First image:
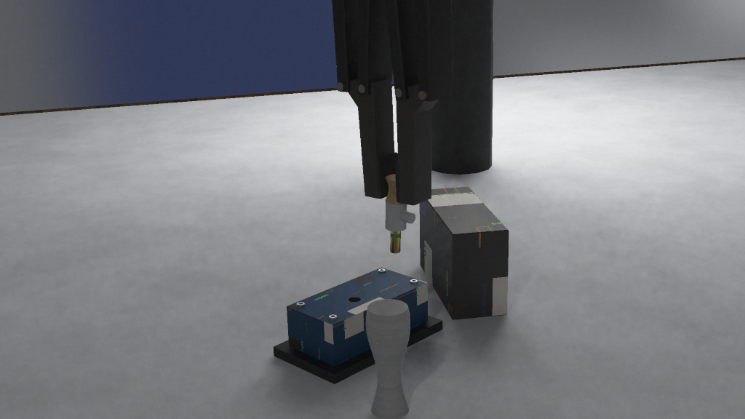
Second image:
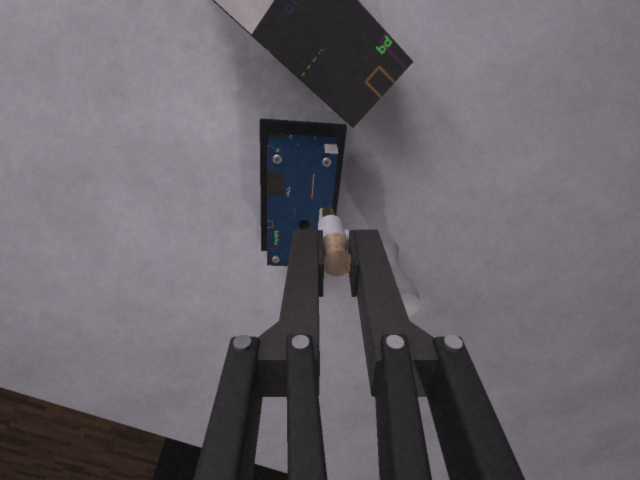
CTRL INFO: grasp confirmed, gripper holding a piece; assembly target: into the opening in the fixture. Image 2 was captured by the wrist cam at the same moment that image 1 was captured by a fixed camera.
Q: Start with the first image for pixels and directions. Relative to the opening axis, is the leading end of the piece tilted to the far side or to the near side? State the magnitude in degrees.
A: far side, 1 degree
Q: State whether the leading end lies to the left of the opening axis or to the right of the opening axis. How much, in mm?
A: right, 23.1 mm
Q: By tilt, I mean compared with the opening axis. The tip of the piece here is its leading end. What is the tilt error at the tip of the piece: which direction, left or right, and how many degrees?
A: Left, 2°
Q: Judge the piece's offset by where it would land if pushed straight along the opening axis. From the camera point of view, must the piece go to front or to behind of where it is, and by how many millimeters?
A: To front, 9.2 mm
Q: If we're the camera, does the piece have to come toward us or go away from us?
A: toward us
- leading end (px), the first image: (395, 251)
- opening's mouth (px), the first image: (354, 299)
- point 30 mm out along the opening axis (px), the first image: (352, 248)
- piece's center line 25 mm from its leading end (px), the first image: (396, 208)
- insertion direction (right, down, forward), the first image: [0.02, 0.95, 0.31]
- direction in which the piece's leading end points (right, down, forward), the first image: [-0.02, 0.94, 0.33]
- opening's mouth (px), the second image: (304, 224)
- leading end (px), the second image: (327, 211)
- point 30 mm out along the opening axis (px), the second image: (304, 255)
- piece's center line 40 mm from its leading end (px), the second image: (337, 259)
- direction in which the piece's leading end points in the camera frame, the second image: [-0.07, -0.55, 0.83]
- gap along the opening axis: 24.0 mm
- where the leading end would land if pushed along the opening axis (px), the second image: (325, 189)
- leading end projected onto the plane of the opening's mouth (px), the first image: (395, 291)
